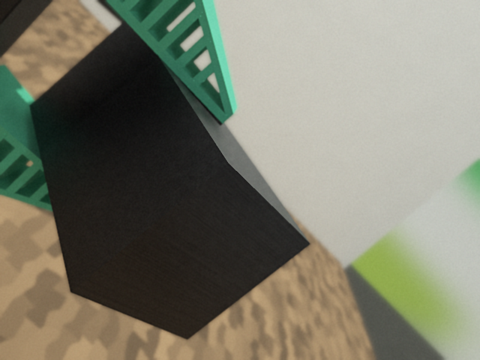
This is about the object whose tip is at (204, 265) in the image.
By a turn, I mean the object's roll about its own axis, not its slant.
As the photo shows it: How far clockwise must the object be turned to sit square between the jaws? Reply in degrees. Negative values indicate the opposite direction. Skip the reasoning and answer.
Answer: -7
